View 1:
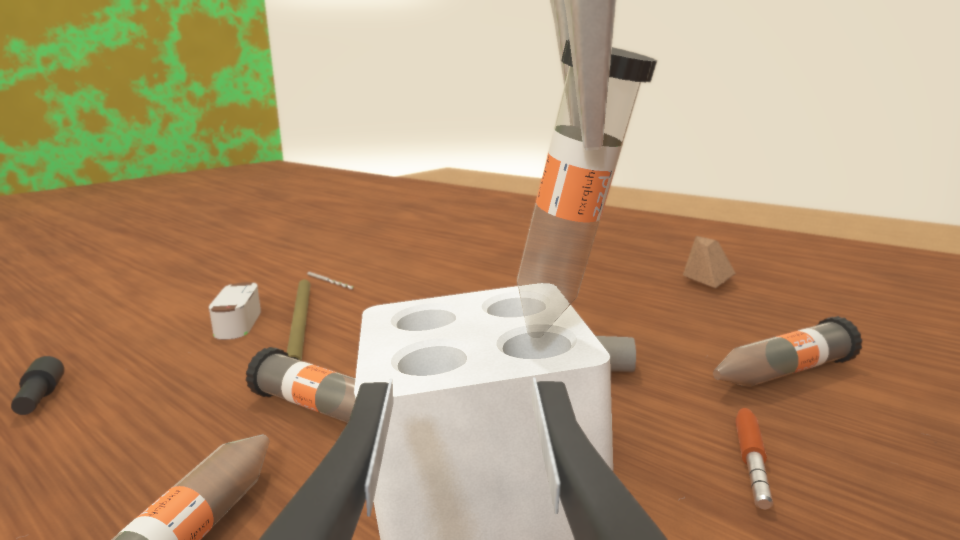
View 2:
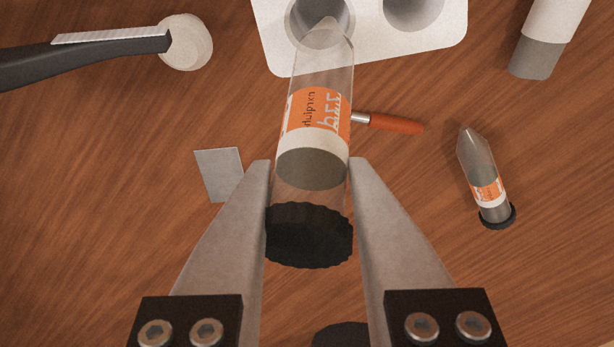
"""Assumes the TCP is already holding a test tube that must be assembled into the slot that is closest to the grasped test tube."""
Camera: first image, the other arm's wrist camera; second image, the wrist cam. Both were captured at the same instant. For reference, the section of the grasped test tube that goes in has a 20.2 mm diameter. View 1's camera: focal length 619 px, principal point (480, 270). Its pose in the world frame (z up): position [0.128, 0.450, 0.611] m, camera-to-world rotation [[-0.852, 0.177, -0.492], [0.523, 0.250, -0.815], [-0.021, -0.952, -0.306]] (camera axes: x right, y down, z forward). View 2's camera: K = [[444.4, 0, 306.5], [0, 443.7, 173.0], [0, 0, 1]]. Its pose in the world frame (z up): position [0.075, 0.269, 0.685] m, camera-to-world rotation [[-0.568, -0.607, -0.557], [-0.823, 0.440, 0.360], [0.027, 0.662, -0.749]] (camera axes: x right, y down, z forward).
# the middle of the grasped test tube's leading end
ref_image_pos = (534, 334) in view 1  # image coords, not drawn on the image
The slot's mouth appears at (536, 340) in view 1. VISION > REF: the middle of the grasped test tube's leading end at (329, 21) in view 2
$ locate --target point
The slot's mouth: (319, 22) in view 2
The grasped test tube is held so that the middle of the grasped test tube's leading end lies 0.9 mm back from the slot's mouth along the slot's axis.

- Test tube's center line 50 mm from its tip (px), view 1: (572, 194)
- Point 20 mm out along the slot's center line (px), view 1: (532, 283)
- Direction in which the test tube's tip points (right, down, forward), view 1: [-0.19, 0.88, 0.43]
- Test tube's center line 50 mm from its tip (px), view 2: (316, 122)
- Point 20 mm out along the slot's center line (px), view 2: (322, 42)
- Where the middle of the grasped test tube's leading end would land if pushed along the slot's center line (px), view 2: (329, 20)
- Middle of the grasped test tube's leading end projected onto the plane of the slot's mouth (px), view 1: (534, 336)
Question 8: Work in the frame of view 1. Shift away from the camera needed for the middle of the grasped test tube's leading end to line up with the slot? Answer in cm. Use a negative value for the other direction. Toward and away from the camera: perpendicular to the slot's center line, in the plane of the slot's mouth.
-0.34
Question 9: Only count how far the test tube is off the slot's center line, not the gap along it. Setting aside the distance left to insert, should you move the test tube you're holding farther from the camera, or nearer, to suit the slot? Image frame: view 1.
Nearer
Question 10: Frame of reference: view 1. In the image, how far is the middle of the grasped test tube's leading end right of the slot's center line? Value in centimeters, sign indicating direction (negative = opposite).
-0.04
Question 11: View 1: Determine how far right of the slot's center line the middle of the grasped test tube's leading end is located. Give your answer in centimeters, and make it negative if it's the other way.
-0.04
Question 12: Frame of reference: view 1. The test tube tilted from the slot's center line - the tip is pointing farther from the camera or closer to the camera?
Farther
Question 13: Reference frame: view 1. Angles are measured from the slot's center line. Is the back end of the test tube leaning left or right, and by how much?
Right, 17°
